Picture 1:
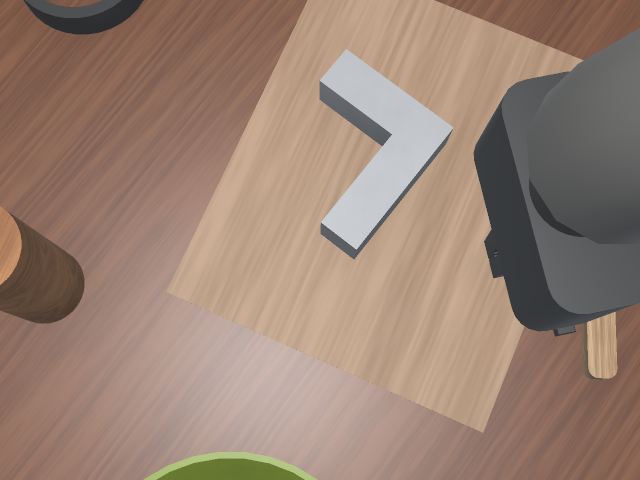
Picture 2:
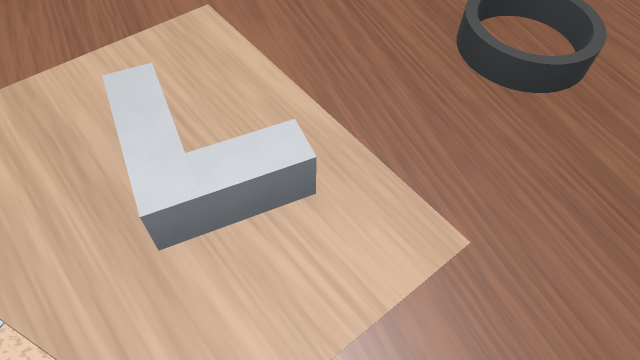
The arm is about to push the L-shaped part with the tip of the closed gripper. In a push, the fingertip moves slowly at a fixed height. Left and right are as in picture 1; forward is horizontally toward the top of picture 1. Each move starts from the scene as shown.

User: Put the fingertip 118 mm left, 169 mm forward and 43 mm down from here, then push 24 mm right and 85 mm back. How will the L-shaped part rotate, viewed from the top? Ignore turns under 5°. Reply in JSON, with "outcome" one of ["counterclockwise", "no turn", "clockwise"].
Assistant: {"outcome": "counterclockwise"}

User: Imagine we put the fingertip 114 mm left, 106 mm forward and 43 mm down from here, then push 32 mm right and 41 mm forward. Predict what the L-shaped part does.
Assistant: It slides, and turns clockwise by about 30° (seen from above).

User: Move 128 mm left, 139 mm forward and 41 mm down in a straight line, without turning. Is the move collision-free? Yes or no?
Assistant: No

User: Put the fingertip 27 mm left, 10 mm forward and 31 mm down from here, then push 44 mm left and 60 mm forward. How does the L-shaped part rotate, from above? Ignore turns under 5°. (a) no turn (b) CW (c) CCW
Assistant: b

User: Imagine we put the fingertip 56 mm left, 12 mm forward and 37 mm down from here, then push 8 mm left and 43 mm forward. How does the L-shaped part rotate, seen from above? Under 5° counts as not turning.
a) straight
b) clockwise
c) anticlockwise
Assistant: b

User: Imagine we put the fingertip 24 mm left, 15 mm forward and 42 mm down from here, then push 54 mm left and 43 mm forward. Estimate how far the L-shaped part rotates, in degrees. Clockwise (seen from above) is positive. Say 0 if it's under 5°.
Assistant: 29

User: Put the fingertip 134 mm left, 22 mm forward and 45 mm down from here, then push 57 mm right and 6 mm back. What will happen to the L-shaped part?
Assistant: It slides, and turns counterclockwise by about 20° (seen from above).

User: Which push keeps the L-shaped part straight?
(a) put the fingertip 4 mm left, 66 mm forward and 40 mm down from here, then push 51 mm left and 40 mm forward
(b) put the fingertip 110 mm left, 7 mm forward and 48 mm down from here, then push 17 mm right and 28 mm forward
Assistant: (b)

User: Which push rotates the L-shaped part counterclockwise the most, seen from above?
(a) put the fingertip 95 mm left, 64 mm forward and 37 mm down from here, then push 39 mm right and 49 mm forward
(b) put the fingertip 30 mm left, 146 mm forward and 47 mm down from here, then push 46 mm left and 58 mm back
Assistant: (b)

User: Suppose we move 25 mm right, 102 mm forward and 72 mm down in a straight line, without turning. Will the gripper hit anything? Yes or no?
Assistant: Yes

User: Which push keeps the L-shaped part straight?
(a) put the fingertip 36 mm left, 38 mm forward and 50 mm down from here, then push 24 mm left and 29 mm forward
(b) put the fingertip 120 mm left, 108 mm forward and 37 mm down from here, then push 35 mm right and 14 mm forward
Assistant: (a)
